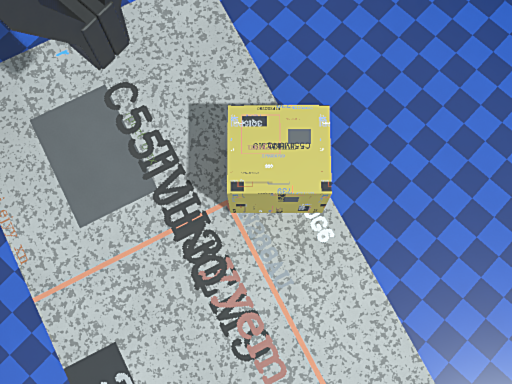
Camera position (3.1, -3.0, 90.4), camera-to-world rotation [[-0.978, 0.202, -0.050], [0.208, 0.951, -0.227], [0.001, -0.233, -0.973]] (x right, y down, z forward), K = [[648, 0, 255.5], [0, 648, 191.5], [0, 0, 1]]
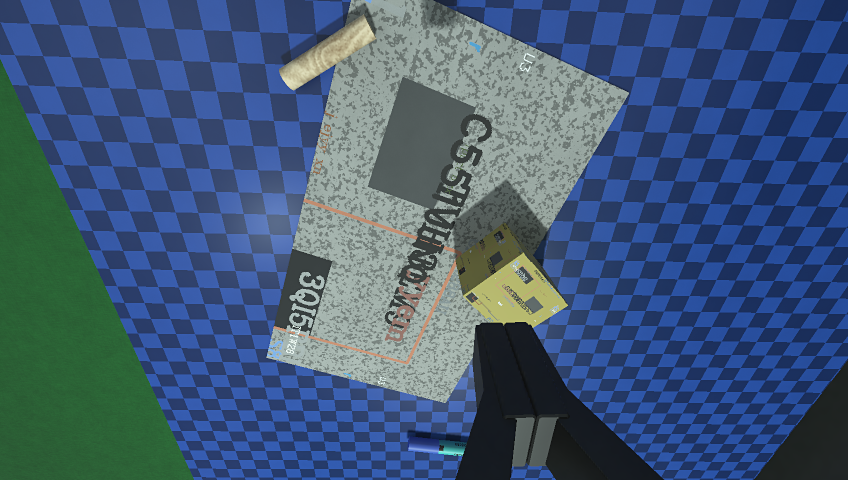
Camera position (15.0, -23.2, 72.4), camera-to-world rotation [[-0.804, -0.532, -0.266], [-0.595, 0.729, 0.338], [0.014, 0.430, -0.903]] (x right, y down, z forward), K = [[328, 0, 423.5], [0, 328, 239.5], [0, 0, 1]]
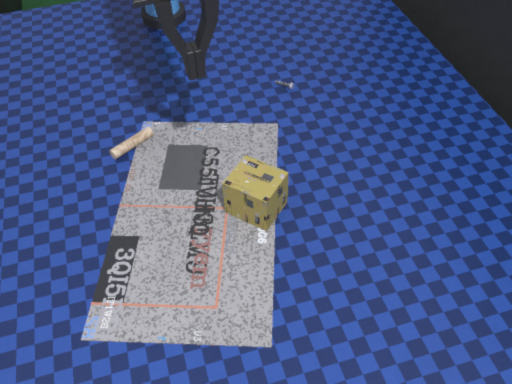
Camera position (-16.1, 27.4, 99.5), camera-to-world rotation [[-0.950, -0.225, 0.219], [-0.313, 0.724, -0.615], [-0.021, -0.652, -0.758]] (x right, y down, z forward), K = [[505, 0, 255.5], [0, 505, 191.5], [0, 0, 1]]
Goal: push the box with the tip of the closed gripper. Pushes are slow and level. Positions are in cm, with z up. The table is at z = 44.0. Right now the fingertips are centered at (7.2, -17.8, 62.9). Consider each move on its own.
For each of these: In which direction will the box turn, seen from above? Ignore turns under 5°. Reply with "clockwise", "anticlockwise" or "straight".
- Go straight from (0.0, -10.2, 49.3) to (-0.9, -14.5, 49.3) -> straight
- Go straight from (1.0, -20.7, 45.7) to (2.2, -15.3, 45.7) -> anticlockwise
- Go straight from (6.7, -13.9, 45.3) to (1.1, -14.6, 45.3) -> straight
